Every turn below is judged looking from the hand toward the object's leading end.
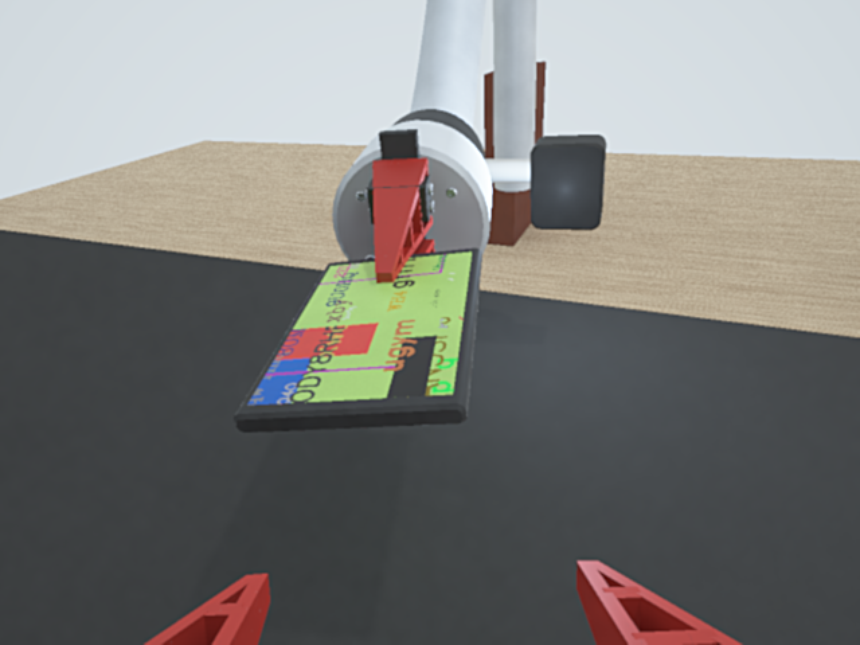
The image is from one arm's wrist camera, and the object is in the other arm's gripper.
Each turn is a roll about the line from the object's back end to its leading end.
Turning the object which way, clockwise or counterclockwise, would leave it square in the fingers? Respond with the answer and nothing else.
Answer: Counterclockwise
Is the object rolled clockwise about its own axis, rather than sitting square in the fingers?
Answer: Yes
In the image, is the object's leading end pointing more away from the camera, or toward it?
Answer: Toward
